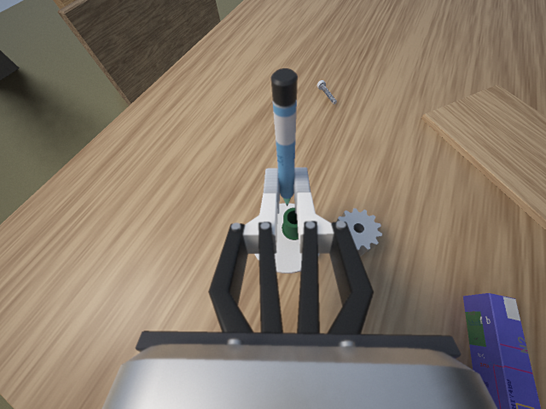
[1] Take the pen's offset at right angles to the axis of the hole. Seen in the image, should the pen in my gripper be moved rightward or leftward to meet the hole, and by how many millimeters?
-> Rightward, 6.3 mm

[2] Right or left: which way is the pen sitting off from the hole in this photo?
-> left

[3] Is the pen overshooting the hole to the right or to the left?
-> left

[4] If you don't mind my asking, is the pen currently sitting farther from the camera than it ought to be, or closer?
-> farther

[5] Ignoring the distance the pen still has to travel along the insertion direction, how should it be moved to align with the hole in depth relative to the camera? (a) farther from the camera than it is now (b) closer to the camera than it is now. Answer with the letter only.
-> b

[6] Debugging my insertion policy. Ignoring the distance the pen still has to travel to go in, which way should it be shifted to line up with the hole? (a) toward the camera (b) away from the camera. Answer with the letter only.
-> a
